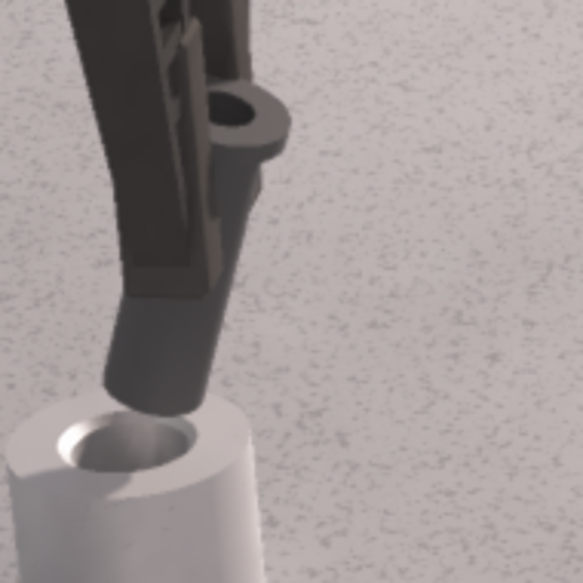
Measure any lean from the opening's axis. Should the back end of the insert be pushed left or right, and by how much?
Left, 16°
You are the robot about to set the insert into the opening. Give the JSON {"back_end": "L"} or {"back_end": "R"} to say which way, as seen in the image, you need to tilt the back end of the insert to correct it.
{"back_end": "L"}
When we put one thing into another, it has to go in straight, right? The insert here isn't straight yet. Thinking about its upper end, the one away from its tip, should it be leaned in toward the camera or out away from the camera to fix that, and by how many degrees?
Out away from the camera, 7 degrees.
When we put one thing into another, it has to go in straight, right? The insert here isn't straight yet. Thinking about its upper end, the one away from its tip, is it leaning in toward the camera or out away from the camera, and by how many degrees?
In toward the camera, 7 degrees.
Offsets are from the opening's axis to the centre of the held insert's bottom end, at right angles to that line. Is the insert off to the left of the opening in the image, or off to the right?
It's off to the right.
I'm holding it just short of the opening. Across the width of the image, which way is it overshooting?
To the right.
